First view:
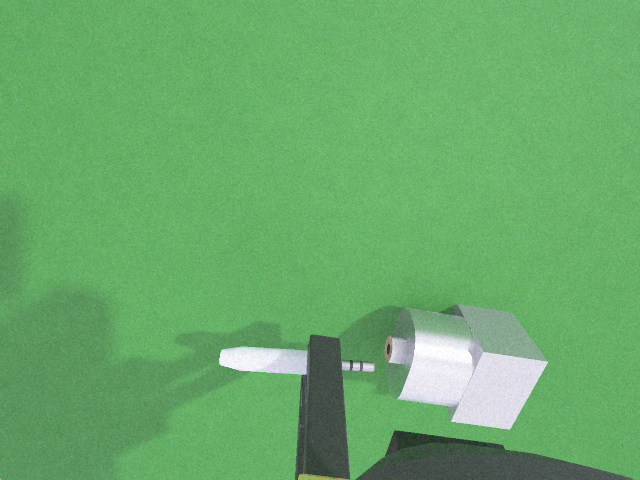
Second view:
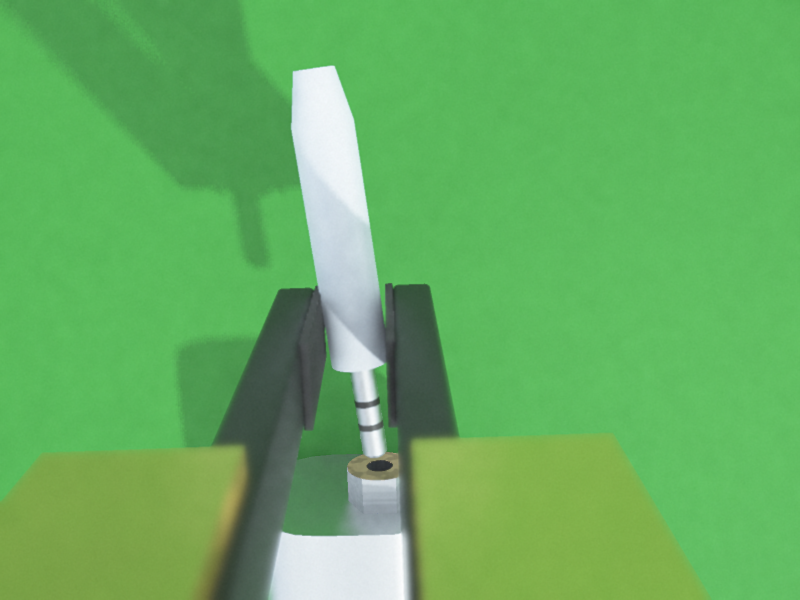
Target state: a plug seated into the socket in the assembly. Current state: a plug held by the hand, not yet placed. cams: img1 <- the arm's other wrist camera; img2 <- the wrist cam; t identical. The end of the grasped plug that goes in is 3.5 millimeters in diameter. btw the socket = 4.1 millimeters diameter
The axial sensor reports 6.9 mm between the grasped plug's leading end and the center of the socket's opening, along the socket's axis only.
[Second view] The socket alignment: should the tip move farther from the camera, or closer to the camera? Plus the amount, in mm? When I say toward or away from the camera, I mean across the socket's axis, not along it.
Farther, 10.7 mm
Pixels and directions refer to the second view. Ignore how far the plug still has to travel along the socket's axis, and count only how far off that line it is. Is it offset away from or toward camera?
Toward
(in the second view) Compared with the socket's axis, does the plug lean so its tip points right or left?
Right
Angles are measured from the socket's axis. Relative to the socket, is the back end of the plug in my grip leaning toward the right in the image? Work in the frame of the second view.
No
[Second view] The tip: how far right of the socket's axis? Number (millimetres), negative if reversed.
-0.5
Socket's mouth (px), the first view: (388, 348)
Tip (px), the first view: (374, 366)
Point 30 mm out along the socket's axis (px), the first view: (310, 337)
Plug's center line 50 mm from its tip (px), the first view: (231, 357)
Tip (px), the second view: (375, 454)
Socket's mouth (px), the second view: (379, 465)
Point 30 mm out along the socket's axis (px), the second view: (372, 278)
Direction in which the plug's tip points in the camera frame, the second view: [0.14, 0.96, 0.26]
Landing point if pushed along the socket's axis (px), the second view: (377, 498)
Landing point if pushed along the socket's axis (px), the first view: (393, 369)
